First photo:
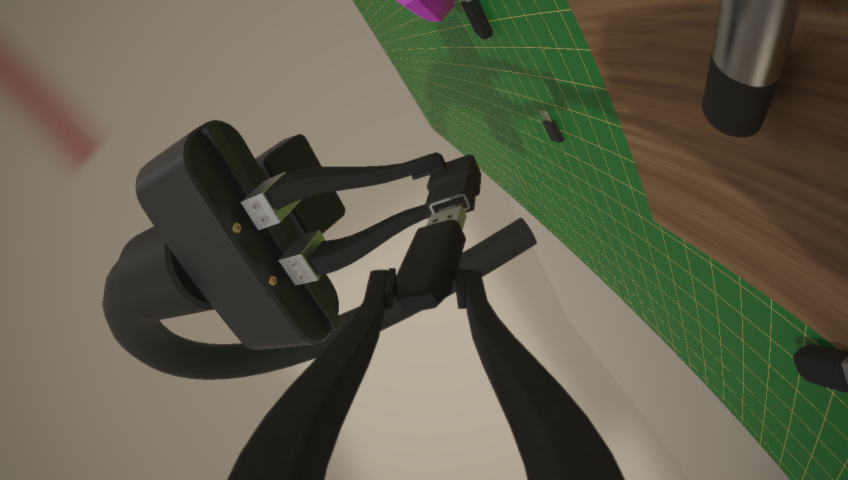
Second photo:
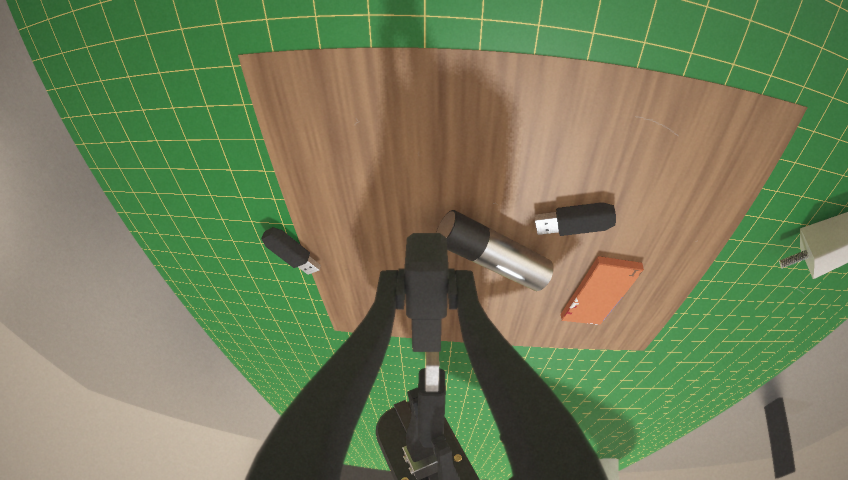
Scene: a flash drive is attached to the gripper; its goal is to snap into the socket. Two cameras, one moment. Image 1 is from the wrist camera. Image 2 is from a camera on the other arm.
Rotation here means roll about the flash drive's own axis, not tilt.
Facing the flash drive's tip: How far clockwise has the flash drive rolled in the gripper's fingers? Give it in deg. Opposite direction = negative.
+25.8
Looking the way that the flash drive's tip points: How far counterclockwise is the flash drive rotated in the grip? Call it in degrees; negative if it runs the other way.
+25.8
